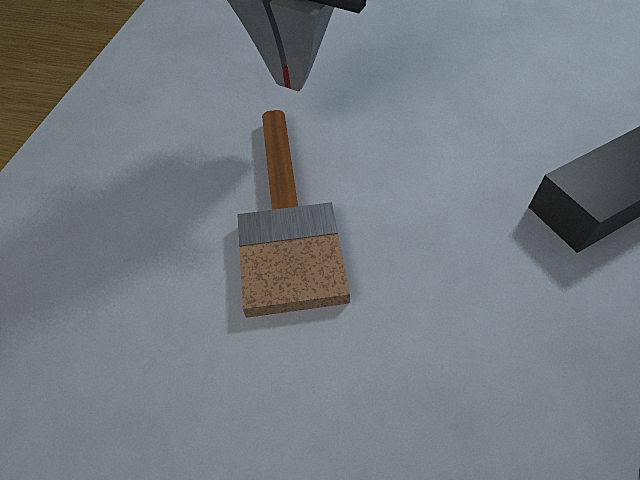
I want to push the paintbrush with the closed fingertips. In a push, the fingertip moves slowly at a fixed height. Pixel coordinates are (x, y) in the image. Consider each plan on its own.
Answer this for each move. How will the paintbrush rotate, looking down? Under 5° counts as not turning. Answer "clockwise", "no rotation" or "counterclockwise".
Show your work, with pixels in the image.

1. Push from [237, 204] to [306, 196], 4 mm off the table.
Center of mass: [286, 221]
Looking along the push, its line passes 22 mm left of the center of mass.
Pushing on the left turns it clockwise.
Answer: clockwise

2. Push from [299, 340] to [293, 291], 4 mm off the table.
Center of mass: [286, 221]
Looking along the push, its line passes 1 mm left of the center of mass.
That leaves almost no lever to turn it.
Answer: no rotation

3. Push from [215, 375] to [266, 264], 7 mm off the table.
Center of mass: [286, 221]
The line of the push goes through the center of mass.
That leaves almost no lever to turn it.
Answer: no rotation
